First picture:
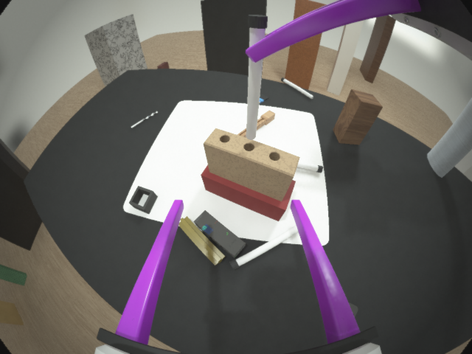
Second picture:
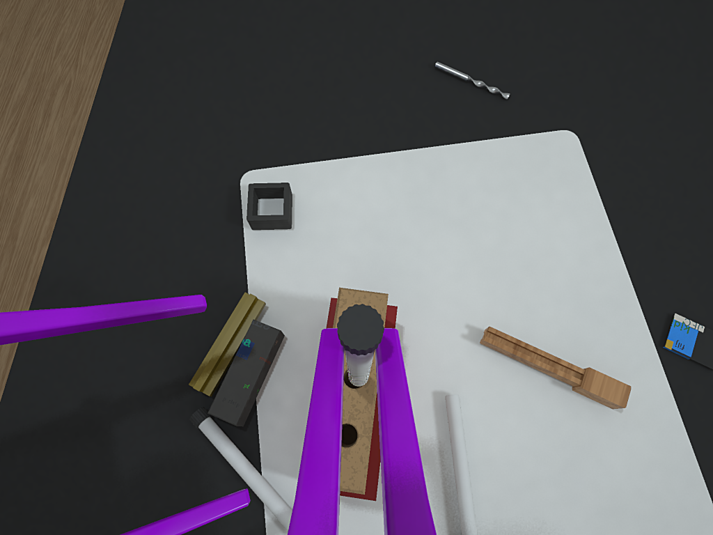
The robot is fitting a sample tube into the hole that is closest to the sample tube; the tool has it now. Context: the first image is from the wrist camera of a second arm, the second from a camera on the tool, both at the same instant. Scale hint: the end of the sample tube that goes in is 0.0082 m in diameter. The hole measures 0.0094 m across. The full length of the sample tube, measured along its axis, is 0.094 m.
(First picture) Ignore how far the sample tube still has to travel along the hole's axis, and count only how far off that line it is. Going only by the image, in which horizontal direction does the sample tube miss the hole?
Rightward

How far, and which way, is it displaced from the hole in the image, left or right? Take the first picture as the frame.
1.0 mm right

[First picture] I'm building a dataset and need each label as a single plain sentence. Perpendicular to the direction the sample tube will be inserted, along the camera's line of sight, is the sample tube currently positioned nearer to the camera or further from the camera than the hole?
It is positioned further from the camera.
